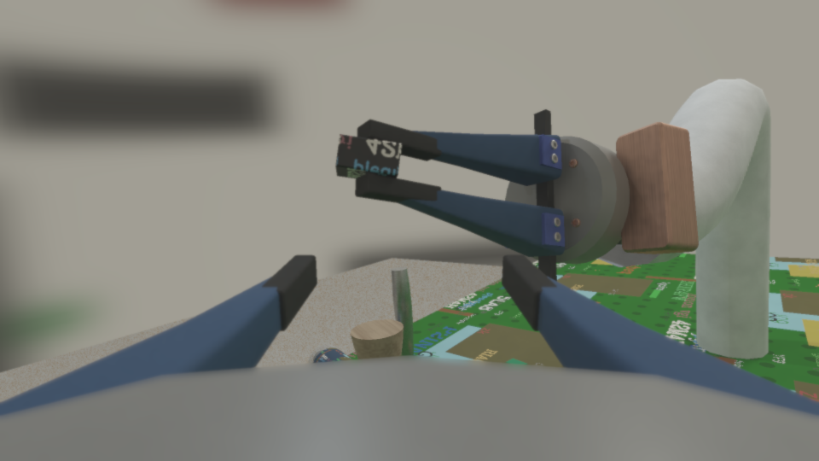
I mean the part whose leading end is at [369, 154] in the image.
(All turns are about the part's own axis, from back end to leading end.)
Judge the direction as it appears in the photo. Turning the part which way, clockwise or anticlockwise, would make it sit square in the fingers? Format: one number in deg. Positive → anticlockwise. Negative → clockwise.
5
